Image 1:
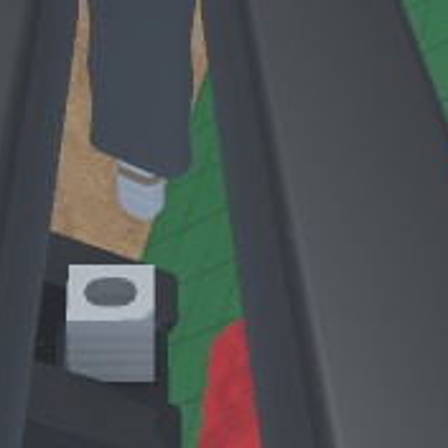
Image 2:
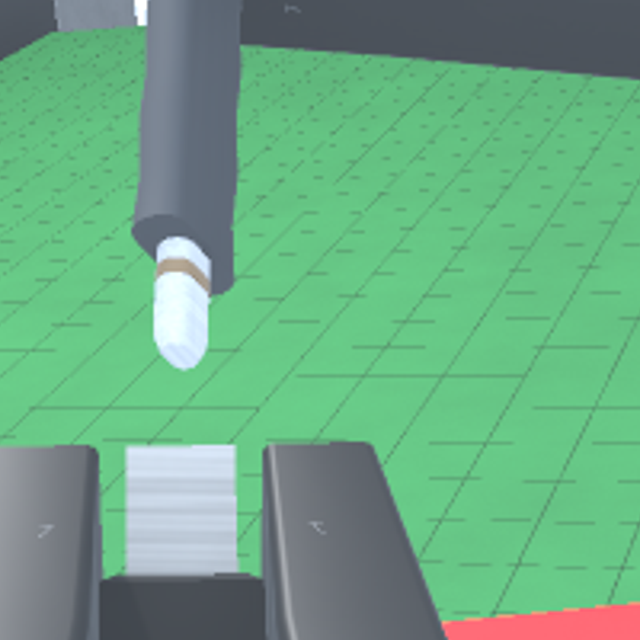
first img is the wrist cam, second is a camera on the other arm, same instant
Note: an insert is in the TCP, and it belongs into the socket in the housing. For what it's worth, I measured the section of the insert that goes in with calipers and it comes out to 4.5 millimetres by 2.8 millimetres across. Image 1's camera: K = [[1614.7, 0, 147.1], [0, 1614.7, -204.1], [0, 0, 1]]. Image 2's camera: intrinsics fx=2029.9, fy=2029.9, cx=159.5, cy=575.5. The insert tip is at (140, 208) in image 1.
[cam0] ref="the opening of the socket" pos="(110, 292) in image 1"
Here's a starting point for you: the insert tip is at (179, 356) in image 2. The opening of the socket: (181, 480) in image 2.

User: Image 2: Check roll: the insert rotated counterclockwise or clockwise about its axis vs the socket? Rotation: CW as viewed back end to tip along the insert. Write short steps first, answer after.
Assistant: Across its tip, its midline runs from (166, 359) to (191, 352)
Matched to the socket, that would run from (164, 355) to (193, 356)
So it's rolled about 29° clockwise
So: Clockwise

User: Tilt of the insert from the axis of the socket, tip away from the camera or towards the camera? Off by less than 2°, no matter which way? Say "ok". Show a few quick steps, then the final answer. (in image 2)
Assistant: Tip at (179, 356)
30 mm back along its center line: (195, 22)
If it were straight, that would be at (175, 22)
The difference has a component of 0.2 px towards the camera
At about 9.61 px/mm, that's 0.2 / 9.61 = 0.0 mm
Its back end leans asin(0.0 / 30) = 0° that way
So: ok

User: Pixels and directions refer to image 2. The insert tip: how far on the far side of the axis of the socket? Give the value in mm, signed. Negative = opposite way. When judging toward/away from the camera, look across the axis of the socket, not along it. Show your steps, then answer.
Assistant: Image 2: tip at (179, 356), socket at (181, 480)
Image 1: tip at (140, 208), socket at (110, 292)
Let g be the gap along the axis, d the offset away from image 2's camera, and s the offset to the right in image 2
s ≈ 0.0 mm
In image 2 it looks 8.4 mm out along the axis: 0.86 g - 0.52 d = 8.4
In image 1 it looks 2.9 mm across the axis (right is positive): 1.0 d - 0.03 s = 2.9
Solving: g = 11.5 mm, d = 2.9 mm
So: 2.9

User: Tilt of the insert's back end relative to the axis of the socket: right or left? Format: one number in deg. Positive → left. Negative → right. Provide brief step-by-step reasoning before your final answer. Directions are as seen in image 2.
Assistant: Tip at (179, 356)
30 mm back along its center line: (195, 22)
If it were straight, that would be at (175, 22)
The difference has a component of 19.6 px right
At about 13.43 px/mm, that's 19.6 / 13.43 = 1.5 mm
Its back end leans asin(1.5 / 30) = 3° that way, so its tip points left
So: -3

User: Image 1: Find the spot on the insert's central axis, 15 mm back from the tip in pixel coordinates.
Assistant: (140, 96)

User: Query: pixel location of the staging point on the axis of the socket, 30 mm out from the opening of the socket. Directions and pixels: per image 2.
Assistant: (177, 116)

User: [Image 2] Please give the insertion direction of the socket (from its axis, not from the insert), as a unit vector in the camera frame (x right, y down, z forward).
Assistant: [0.00, 0.88, -0.48]

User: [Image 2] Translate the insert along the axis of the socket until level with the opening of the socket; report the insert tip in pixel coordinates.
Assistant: (180, 504)

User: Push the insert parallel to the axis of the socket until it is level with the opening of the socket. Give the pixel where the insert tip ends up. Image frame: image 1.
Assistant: (140, 291)
